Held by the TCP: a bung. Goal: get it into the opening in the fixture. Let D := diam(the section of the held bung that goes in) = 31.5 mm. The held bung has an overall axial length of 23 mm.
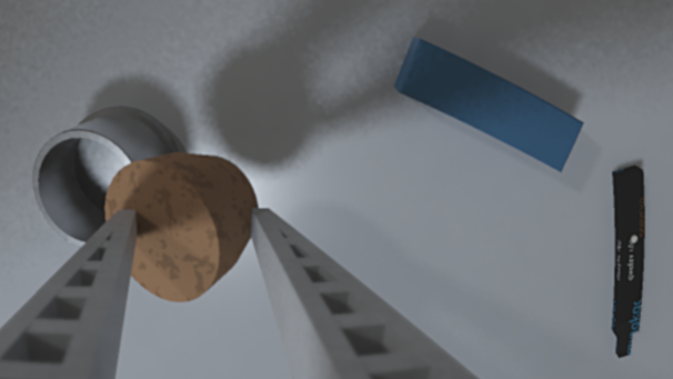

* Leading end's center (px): (216, 202)
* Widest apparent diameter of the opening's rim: 111 px
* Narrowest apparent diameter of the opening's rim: 91 px
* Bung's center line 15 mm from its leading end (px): (179, 222)
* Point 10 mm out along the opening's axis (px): (67, 203)
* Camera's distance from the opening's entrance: 14.8 cm
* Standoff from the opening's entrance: 4.6 mm
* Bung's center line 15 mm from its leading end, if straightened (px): (200, 224)
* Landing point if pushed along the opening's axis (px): (221, 197)
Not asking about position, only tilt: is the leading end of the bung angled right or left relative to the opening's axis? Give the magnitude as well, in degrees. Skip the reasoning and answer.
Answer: 21° right
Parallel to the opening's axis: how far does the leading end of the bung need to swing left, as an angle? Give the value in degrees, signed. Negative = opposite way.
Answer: 21
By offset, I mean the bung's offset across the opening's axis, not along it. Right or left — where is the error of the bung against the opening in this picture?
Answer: Right
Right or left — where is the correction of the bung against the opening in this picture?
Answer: Left
